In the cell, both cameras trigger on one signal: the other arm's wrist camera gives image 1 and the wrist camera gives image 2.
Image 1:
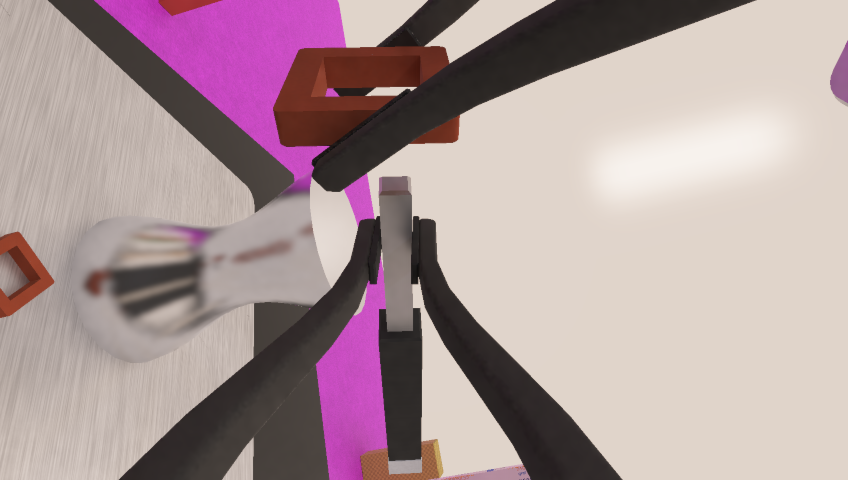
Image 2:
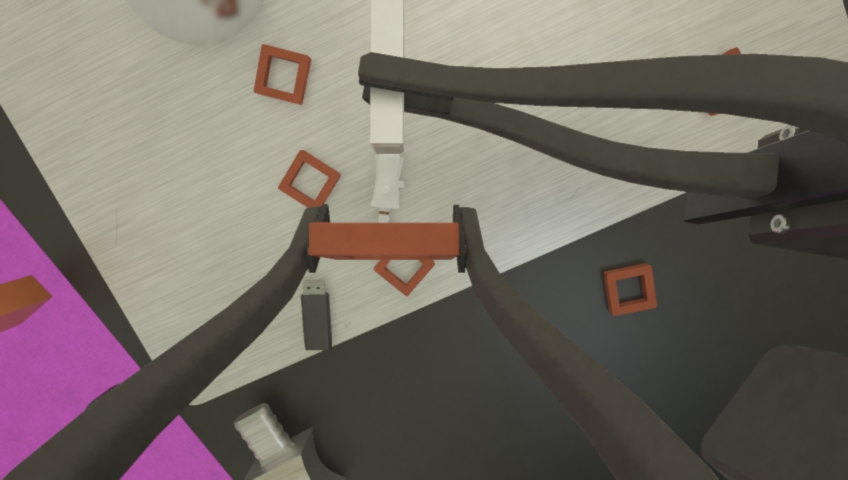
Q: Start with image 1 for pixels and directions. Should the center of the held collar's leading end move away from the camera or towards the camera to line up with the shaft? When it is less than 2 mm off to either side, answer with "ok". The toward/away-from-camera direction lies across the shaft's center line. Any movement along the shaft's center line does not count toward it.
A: ok
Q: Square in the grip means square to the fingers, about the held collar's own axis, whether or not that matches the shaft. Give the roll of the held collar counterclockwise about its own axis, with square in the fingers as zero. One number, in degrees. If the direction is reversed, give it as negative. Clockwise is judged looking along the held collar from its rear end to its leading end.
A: 1
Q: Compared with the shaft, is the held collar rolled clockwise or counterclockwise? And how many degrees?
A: 0 deg
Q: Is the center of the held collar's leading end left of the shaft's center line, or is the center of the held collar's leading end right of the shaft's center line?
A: Left
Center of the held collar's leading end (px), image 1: (372, 107)
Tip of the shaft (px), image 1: (394, 183)
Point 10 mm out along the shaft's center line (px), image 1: (393, 139)
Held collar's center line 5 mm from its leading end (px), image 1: (370, 80)
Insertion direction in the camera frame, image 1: [-0.01, 0.77, 0.64]
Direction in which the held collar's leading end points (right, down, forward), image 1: [0.00, 0.76, 0.64]
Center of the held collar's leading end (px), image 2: (389, 229)
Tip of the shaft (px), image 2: (387, 150)
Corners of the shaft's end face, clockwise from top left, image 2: (373, 147), (399, 147), (400, 153), (376, 153)
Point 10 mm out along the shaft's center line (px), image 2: (387, 196)
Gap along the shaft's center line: 16.8 mm
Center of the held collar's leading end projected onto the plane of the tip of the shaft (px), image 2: (390, 154)
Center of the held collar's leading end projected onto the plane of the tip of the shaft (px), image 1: (377, 184)
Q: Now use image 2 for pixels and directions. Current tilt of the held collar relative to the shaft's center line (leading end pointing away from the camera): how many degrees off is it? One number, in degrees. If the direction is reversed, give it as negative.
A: 0
